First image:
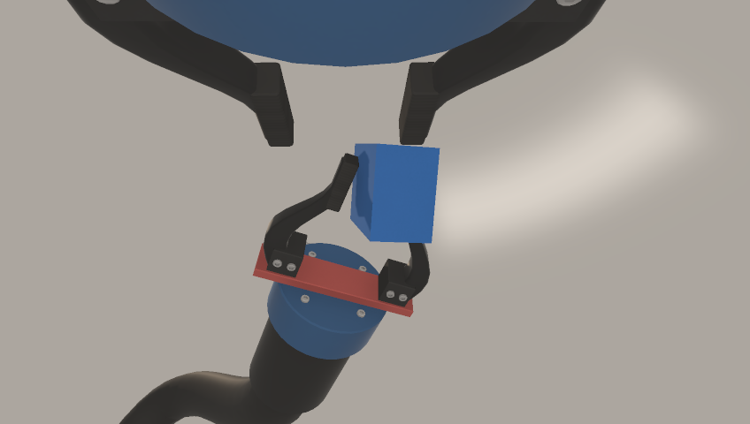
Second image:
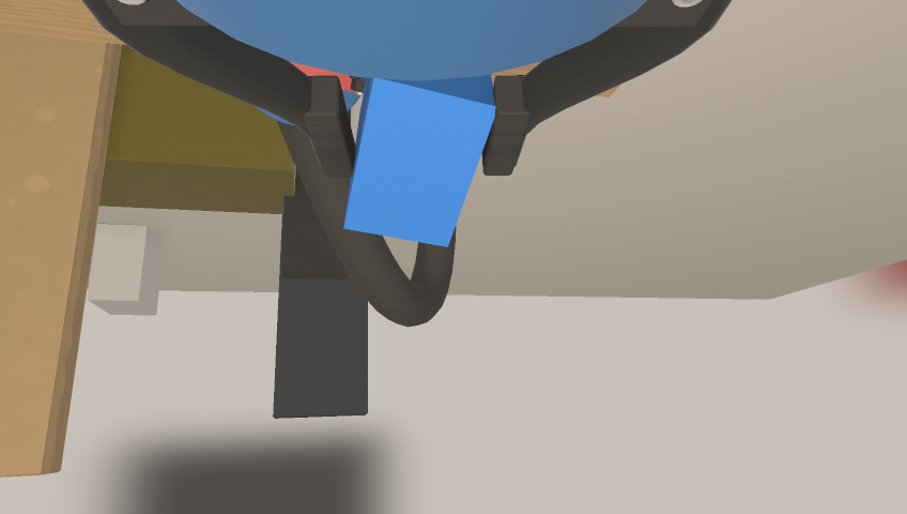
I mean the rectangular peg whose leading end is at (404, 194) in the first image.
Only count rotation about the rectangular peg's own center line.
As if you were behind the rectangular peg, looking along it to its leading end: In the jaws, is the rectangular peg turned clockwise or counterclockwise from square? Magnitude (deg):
clockwise, 15°
